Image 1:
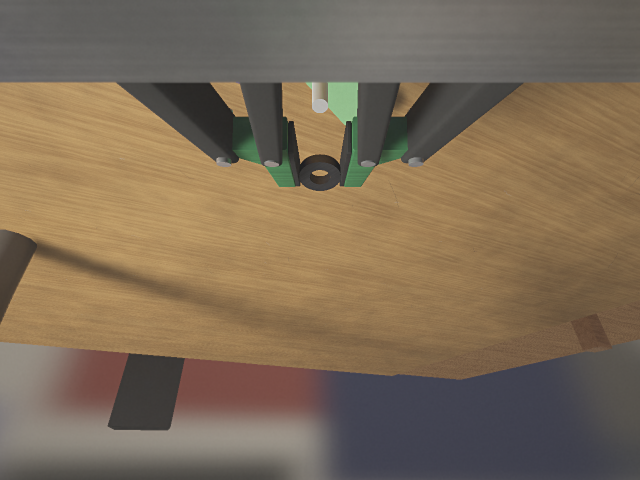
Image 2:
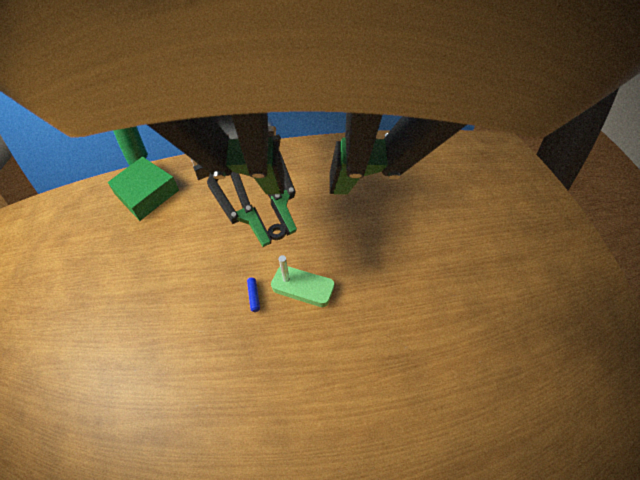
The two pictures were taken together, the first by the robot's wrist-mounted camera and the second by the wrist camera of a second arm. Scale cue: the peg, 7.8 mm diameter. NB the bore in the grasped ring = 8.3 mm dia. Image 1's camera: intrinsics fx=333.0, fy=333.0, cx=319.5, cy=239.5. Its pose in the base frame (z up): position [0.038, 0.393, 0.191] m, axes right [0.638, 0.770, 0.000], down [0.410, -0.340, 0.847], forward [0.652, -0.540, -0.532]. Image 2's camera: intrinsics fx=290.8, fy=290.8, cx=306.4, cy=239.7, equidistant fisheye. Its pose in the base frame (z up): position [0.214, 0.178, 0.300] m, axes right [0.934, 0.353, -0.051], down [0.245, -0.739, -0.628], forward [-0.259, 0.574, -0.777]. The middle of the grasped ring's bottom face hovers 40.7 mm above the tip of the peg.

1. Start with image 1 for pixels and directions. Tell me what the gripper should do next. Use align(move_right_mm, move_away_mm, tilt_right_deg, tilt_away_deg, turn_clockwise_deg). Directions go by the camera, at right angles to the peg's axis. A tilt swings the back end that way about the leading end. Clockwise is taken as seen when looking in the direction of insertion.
align(0.0, -0.2, 0, 0, 0)
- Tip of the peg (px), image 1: (319, 106)
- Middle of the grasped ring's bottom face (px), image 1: (320, 169)
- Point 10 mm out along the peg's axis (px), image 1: (319, 119)
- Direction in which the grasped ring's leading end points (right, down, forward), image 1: [0.00, -0.85, 0.53]
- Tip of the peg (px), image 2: (282, 258)
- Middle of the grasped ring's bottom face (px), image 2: (277, 233)
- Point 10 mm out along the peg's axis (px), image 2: (281, 252)
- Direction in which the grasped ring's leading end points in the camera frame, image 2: [0.05, 0.63, 0.78]
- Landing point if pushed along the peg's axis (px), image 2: (282, 258)
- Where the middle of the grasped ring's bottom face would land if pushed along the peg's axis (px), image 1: (320, 106)
